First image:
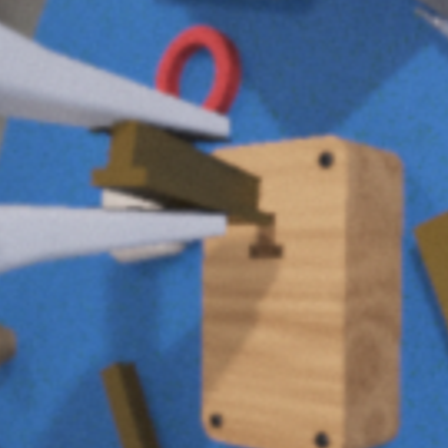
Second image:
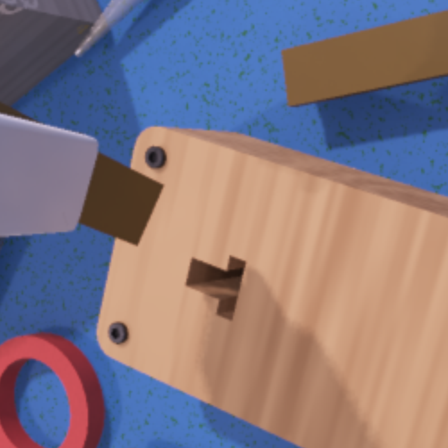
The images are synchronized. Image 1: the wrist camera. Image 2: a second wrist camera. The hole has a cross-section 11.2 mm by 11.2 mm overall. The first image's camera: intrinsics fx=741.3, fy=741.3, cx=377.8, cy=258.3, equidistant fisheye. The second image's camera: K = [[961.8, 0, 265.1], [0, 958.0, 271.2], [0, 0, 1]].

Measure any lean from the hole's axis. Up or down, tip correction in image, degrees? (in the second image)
Up 17.0°

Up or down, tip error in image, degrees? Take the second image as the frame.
Down 17.0°
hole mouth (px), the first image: (266, 236)

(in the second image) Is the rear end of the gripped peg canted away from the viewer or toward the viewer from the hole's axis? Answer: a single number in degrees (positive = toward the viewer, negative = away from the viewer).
+2.6

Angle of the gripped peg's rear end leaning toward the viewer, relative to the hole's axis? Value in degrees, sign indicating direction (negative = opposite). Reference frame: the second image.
+2.6
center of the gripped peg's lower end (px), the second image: (127, 205)

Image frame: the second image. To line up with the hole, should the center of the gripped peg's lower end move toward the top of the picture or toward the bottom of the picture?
down

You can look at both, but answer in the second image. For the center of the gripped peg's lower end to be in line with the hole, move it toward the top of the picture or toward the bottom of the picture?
down
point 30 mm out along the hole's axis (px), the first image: (176, 230)
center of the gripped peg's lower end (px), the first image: (249, 201)
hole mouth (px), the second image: (213, 281)
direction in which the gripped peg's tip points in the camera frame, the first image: [0.26, 0.09, 0.96]
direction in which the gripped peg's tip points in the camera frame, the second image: [0.48, 0.21, 0.85]

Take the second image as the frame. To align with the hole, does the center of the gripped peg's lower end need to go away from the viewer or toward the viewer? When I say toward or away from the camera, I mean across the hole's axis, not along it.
toward
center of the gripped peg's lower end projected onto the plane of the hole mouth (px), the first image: (308, 208)
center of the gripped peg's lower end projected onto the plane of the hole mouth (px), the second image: (200, 202)
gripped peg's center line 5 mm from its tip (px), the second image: (107, 197)
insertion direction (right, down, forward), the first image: [0.53, 0.02, 0.85]
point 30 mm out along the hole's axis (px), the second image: (103, 300)
